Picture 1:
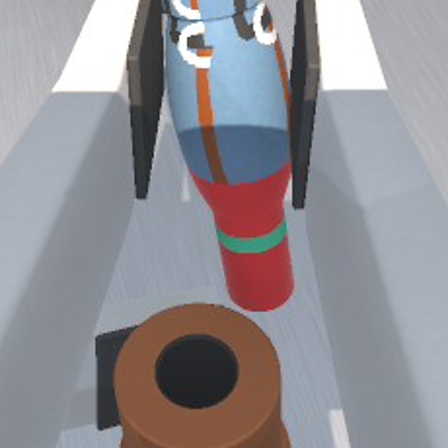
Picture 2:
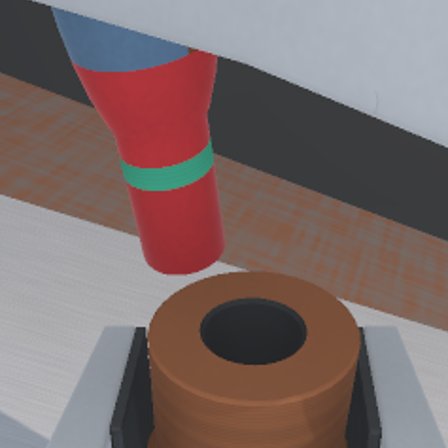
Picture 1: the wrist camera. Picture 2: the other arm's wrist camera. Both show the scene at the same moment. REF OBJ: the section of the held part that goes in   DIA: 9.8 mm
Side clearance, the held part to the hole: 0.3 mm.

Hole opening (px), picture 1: (196, 369)
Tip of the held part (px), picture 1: (260, 287)
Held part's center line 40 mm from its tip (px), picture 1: (222, 49)
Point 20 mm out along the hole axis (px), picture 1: (186, 268)
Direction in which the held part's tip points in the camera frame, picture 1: [0.18, 0.88, 0.44]
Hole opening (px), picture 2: (253, 329)
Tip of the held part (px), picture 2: (185, 250)
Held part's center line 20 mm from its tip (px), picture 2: (152, 84)
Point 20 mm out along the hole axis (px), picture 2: (261, 150)
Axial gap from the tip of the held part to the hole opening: 0.8 mm
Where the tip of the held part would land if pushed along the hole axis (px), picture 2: (185, 256)
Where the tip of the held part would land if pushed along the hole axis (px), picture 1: (260, 291)

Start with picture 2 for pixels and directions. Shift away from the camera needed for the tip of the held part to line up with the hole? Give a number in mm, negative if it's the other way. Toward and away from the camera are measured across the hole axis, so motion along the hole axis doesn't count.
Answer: -13.9

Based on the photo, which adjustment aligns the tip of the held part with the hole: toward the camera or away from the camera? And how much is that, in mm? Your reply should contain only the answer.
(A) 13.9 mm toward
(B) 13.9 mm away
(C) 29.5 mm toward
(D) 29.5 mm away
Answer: A

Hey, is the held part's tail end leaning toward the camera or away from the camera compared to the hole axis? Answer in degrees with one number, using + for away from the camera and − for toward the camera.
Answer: -3

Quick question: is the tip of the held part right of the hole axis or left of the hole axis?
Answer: Left

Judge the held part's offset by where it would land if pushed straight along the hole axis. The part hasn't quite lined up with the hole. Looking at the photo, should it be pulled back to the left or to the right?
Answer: It should be pulled back to the right.

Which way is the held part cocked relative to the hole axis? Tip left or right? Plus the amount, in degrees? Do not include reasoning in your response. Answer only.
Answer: Right, 8 degrees

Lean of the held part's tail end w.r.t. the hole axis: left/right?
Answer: Left

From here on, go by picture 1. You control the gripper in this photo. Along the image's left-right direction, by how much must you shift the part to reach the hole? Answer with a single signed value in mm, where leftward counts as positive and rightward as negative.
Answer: +9.7 mm

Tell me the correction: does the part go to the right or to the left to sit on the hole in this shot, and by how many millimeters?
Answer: To the left, 9.7 millimeters

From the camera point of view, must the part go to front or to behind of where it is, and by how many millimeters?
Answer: To front, 12.6 mm

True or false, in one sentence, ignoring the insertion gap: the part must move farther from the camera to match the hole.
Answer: False, it must not move farther from the camera.
